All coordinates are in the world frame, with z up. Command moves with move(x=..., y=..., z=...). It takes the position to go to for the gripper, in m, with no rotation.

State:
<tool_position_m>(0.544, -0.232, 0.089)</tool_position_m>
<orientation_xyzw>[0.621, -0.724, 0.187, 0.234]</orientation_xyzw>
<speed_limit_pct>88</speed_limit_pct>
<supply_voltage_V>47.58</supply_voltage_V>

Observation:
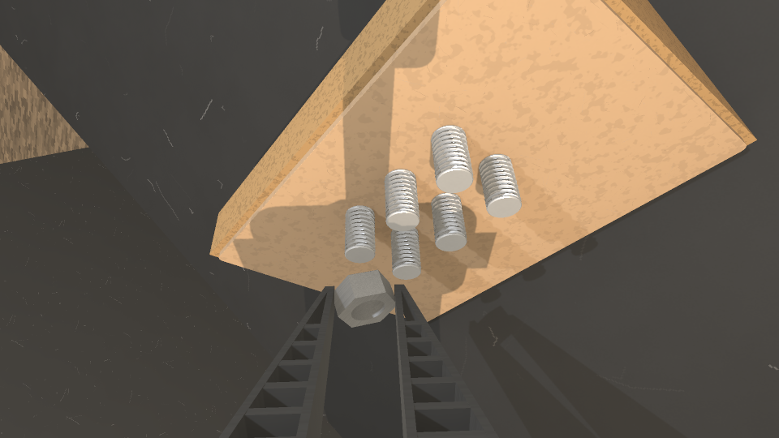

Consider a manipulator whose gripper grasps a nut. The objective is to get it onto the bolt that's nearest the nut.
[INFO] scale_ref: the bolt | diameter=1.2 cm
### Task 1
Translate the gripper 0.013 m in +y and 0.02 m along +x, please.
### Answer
move(x=0.564, y=-0.219, z=0.089)
